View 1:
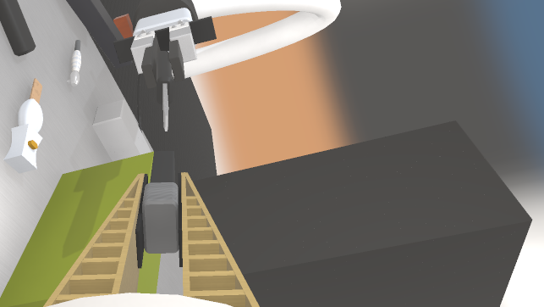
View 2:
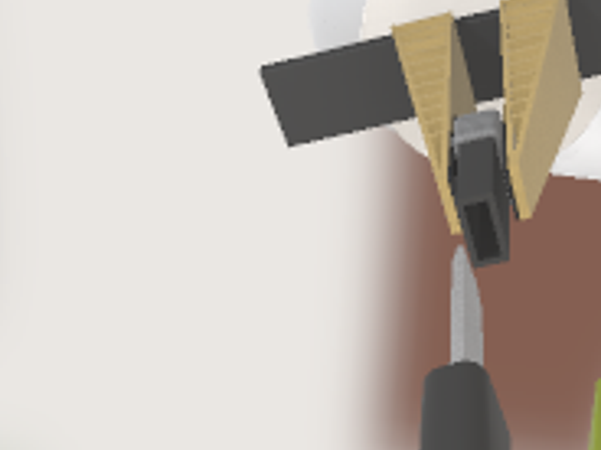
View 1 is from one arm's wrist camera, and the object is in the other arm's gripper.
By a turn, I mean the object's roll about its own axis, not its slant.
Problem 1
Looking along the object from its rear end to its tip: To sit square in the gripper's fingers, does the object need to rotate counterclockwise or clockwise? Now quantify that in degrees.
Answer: 16.2° clockwise
